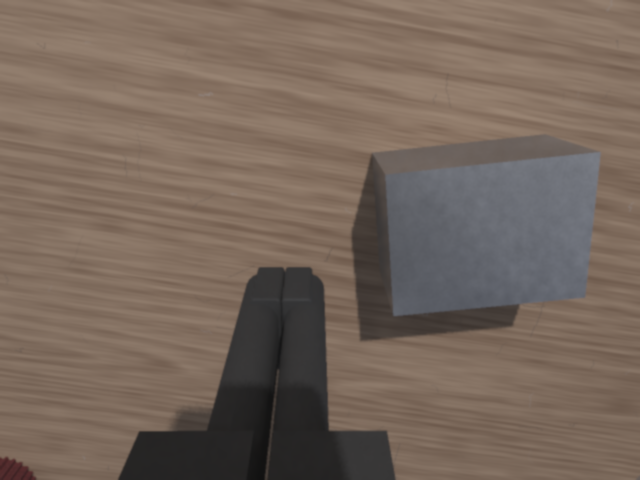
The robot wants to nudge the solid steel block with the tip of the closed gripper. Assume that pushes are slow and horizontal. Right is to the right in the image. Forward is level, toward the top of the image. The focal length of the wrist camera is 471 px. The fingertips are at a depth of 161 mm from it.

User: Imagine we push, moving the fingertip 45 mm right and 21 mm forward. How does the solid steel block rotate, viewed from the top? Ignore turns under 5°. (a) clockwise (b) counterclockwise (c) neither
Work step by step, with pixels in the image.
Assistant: The push goes from (285, 299) to (422, 241).
In the image, it goes mostly right.
The center of mass is at (472, 221).
The push's line passes through the center of mass.
Pushing right, through the center of mass, slides it with almost no turn.
Answer: c
